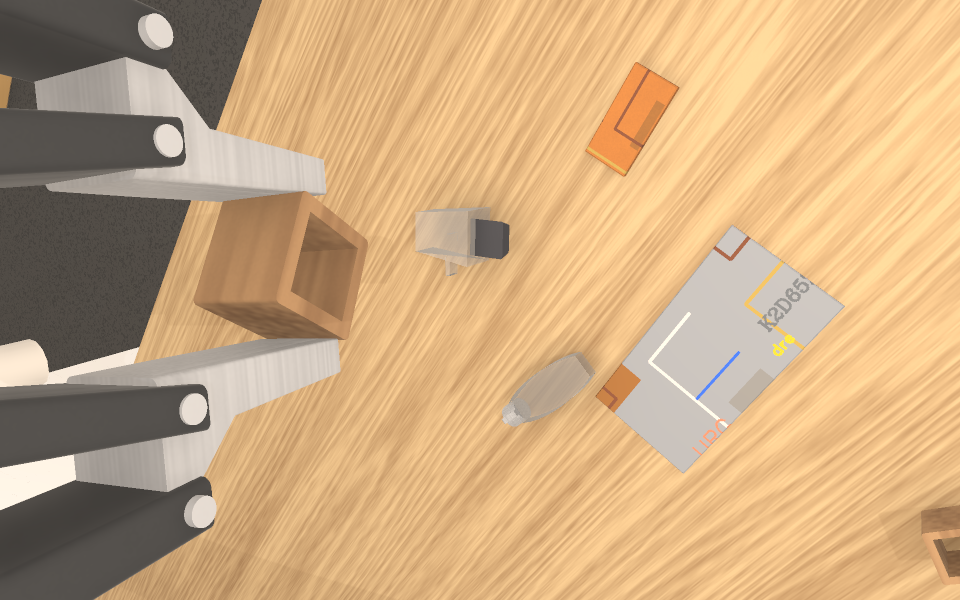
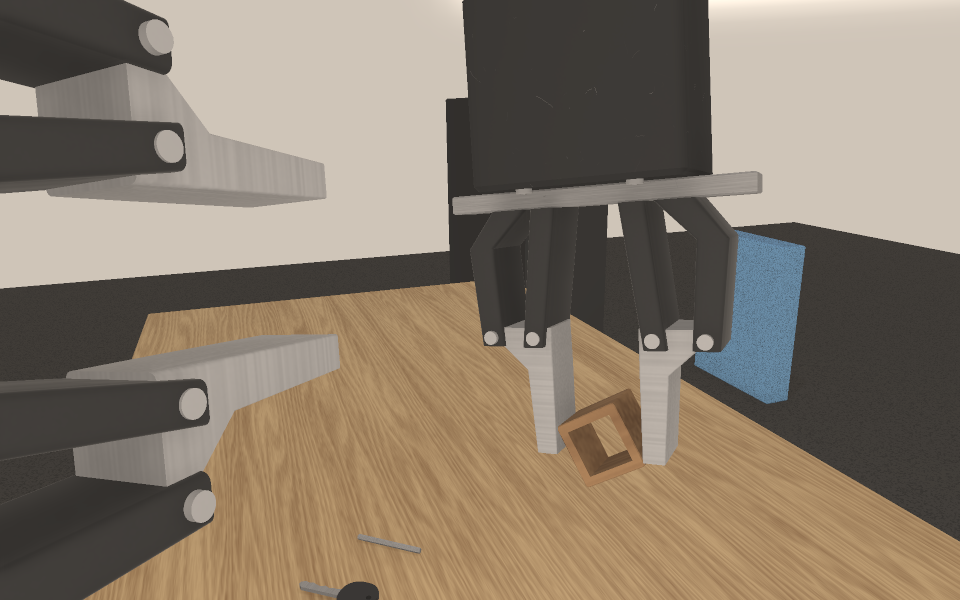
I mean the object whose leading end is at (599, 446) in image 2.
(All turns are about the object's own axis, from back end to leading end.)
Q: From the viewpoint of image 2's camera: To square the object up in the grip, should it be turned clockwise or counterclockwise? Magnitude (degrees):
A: 26° clockwise

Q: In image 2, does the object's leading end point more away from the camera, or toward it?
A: toward

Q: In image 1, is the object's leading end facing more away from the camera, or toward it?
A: away
